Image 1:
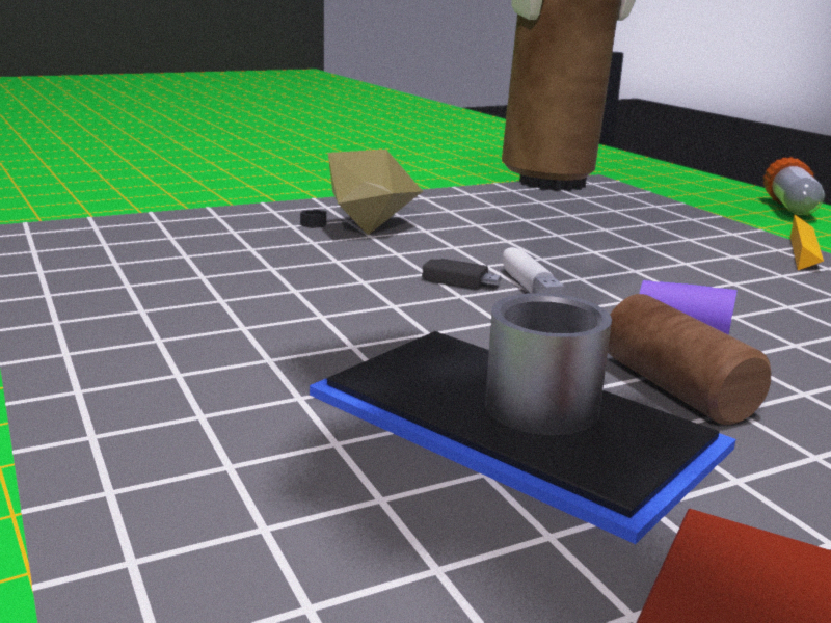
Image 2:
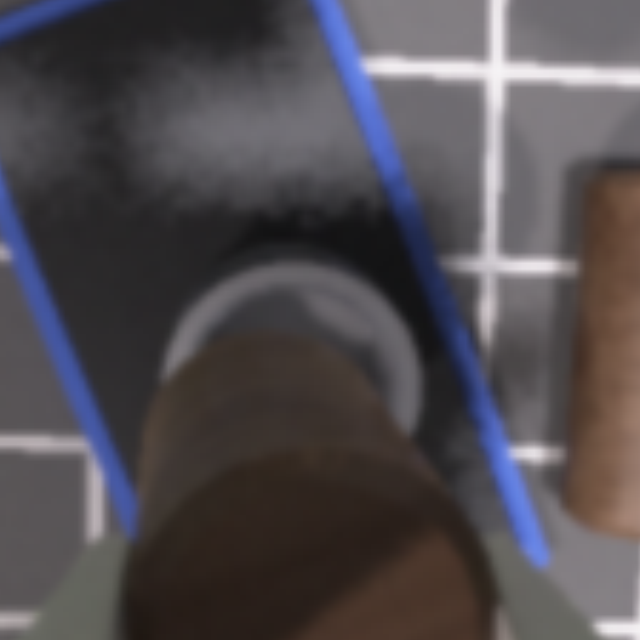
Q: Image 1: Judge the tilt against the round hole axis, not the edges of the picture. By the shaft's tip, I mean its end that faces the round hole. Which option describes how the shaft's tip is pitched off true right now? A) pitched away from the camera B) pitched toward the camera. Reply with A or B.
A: B

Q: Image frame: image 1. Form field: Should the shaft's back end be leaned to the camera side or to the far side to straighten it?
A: The back end should be leaned 2° to the camera side.

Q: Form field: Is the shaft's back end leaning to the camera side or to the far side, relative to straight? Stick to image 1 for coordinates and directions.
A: The back end leans 2° to the far side.

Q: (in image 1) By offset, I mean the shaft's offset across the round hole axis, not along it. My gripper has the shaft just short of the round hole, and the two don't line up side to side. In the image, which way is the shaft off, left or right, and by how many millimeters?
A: Left, 5 mm

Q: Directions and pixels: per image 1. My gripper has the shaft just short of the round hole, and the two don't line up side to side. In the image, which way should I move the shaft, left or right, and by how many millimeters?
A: Right, 5 mm

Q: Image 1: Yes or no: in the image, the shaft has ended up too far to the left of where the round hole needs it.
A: Yes

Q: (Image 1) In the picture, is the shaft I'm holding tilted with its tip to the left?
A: Yes

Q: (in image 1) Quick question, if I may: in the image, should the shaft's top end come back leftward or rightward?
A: It should come back 2° leftward.

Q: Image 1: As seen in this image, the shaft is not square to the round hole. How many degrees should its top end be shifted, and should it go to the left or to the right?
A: 2 degrees, to the left
